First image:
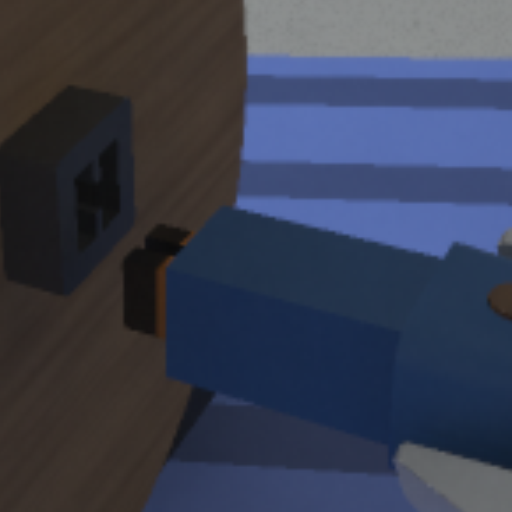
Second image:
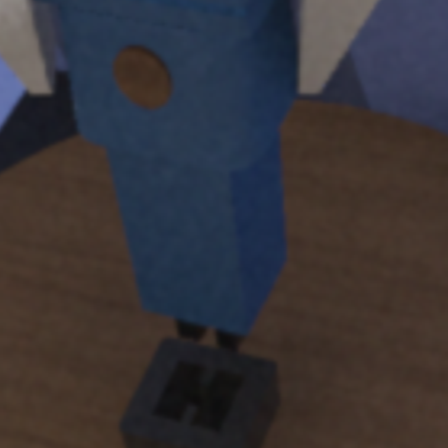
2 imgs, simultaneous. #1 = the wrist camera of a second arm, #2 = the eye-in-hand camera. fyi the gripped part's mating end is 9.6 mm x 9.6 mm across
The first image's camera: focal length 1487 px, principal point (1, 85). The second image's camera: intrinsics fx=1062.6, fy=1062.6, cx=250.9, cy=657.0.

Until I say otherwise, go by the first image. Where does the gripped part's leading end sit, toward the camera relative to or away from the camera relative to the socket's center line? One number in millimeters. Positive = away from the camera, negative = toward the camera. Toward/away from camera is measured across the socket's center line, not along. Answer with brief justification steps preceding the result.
The first image: tip at (140, 274), socket at (98, 196)
The second image: tip at (220, 322), socket at (198, 395)
Let g be the gap along the axis, d the offset away from the first image's camera, and s the offset downward in the first image
s ≈ 8.0 mm
In the first image it looks 7.3 mm out along the axis: 0.91 g + 0.42 d - 0.01 s = 7.3
In the second image it looks 5.1 mm across the axis (right is positive): -0.41 d + 0.91 s = 5.1
Solving: g = 5.7 mm, d = 5.3 mm
Answer: 5.3

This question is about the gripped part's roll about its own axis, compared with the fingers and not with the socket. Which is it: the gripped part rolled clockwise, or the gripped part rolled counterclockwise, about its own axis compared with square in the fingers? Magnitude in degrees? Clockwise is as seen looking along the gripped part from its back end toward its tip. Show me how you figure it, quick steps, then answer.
Across its tip, its midline runs from (139, 242) to (140, 305)
Square in the fingers, that would run from (133, 251) to (146, 296)
So it's rolled about 22° clockwise
Answer: Clockwise, 22 degrees

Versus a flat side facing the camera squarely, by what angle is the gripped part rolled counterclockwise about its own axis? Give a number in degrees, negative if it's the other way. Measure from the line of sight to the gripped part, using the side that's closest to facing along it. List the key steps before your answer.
Across its tip, its midline runs from (139, 242) to (140, 305)
Square to the camera, that would run from (149, 238) to (130, 310)
So it's rolled about 36° counterclockwise
Answer: 36

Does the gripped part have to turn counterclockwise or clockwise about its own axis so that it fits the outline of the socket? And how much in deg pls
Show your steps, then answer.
Across its tip, its midline runs from (139, 242) to (140, 305)
Matched to the socket, that would run from (139, 243) to (141, 305)
So it's rolled about 2° clockwise
Answer: Counterclockwise, 2 degrees

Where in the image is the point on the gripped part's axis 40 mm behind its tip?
(465, 363)

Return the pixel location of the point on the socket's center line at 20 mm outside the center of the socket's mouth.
(250, 234)

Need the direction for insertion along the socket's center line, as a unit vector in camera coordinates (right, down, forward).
[-0.85, -0.18, 0.49]

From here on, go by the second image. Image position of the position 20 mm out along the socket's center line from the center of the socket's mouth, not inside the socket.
(180, 294)

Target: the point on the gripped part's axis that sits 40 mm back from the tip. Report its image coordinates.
(184, 67)

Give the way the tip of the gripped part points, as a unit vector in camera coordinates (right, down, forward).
[0.08, 0.45, 0.89]

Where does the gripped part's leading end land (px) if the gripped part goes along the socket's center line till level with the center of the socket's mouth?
(224, 349)

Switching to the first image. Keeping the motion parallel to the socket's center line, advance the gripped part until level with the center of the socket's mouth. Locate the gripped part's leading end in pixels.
(99, 263)

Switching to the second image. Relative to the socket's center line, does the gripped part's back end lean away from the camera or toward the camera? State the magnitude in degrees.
0 degrees

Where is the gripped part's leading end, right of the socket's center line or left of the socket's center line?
Right

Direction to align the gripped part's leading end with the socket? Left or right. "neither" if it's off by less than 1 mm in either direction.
Left
